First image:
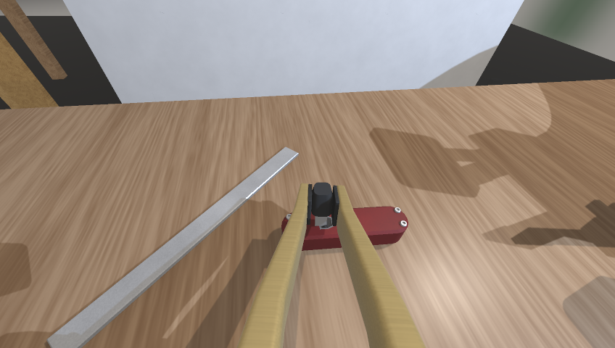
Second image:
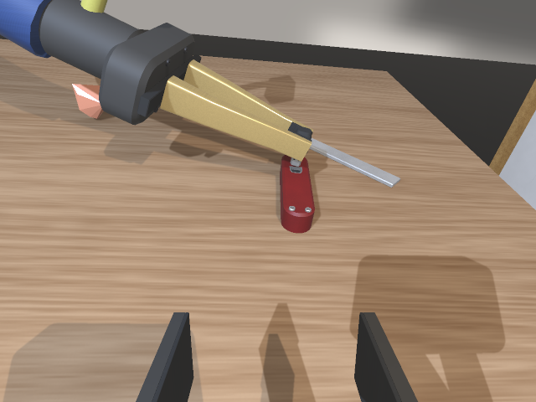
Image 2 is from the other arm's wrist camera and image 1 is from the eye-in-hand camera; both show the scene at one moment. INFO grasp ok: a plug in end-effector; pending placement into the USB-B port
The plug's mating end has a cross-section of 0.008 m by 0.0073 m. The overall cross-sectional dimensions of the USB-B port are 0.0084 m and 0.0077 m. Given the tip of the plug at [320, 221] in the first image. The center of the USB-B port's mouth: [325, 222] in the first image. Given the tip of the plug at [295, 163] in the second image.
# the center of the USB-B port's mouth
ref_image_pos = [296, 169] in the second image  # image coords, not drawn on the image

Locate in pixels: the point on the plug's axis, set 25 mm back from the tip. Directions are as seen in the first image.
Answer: [322, 193]

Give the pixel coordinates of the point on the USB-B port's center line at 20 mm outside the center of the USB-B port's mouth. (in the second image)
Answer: [299, 146]

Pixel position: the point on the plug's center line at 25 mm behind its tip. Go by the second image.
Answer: [303, 134]

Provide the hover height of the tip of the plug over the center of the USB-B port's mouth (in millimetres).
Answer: 3 mm

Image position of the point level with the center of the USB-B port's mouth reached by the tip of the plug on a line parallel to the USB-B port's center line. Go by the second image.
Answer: [294, 167]

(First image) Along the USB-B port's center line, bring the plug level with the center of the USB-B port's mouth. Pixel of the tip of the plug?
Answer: [320, 223]

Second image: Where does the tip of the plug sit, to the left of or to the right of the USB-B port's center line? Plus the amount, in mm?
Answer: left, 1 mm

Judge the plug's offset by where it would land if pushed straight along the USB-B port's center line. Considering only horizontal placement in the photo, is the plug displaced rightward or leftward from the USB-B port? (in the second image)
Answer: It's displaced leftward.

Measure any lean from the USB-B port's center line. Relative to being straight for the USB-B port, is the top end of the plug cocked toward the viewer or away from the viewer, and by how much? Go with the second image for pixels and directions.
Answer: Away from the viewer, 3°

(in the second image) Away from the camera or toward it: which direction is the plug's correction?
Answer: Toward the camera.

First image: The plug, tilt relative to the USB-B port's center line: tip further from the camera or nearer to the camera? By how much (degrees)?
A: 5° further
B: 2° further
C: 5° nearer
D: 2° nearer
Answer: C

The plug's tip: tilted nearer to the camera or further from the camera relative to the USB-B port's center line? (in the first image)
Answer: nearer
